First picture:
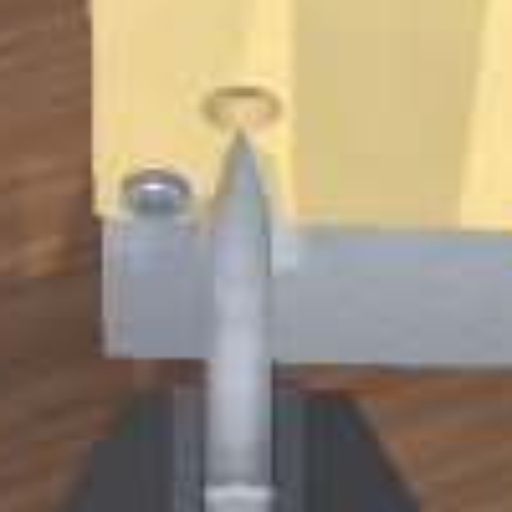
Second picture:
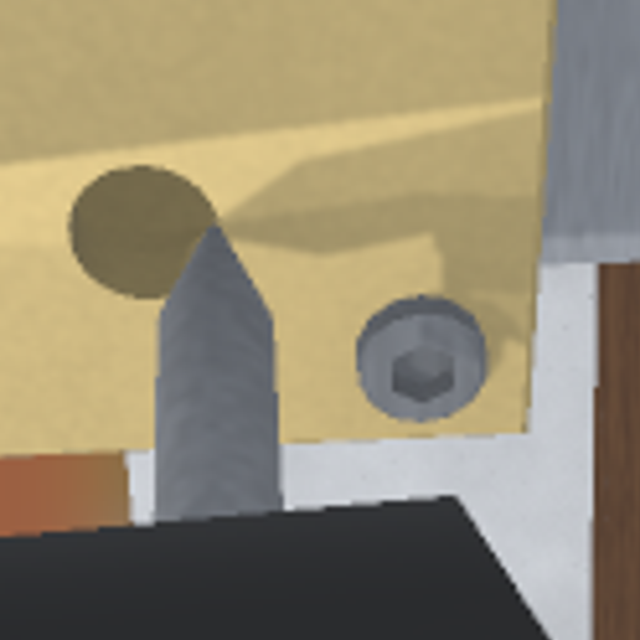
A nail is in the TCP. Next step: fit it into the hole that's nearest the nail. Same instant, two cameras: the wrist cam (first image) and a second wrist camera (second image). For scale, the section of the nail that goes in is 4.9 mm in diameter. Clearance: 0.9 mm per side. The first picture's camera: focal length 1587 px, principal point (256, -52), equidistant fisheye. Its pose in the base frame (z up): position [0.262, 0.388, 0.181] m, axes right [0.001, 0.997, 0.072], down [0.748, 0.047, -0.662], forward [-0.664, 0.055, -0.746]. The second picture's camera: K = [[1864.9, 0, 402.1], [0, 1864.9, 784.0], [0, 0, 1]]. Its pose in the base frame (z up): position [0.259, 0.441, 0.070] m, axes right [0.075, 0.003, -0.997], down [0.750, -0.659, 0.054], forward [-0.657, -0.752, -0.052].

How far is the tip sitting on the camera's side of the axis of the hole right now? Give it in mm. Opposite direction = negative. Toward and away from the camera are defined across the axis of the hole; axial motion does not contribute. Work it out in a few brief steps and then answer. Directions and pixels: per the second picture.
The second picture: tip at (214, 232), hole at (145, 234)
The first picture: tip at (240, 133), hole at (241, 110)
Let g be the gap along the axis, d the offset away from the second picture's camera, and s the offset to the right in the second picture
s ≈ 3.0 mm
In the second picture it looks -0.3 mm out along the axis: 0.54 g + 0.84 d - 0.03 s = -0.3
In the first picture it looks 1.9 mm out along the axis: 0.81 g - 0.09 d + 0.58 s = 1.9
Solving: g = 0.2 mm, d = -0.4 mm
So: 0.4
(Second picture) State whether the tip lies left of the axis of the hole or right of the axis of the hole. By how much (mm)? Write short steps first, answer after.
Tip at (214, 232), hole at (145, 234)
Gap along the axis ≈ 0.1 mm
Pushed straight in, it lands at (214, 230)
Its miss has a component of 69.3 px right
Scale that way ≈ 22.79 px/mm
Offset = 69.3 / 22.79 = 3.0 mm
So: right, 3.0 mm
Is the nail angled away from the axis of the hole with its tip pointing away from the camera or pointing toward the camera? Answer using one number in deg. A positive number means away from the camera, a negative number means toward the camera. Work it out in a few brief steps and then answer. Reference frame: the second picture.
Tip at (214, 232)
10 mm back along its center line: (216, 369)
If it were straight, that would be at (216, 369)
The difference has a component of 0.0 px away from the camera
At about 20.32 px/mm, that's 0.0 / 20.32 = 0.0 mm
Its tail end leans asin(0.0 / 10) = 0° that way
So: 0
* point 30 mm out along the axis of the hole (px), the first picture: (240, 448)
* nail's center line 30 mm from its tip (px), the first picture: (238, 466)
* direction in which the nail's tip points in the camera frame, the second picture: [-0.07, -0.75, 0.66]
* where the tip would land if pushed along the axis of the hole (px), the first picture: (240, 131)
